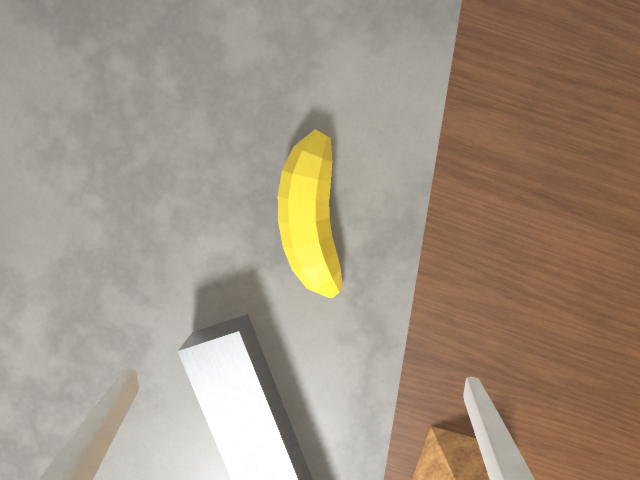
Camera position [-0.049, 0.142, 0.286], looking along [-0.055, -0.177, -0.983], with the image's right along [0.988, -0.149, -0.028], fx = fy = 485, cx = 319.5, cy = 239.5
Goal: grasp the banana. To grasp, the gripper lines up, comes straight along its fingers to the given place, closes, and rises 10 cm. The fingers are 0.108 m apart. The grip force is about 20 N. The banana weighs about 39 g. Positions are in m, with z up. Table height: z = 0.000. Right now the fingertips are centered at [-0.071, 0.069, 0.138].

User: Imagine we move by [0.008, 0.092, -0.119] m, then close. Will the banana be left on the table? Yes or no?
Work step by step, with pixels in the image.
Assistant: Open fingertips: [202, 117] and [404, 119]
Their height above the table: 0.019 m
Way in: clear.
Between the pads: nothing. They close 0.008 m to the side of it.
Answer: Yes
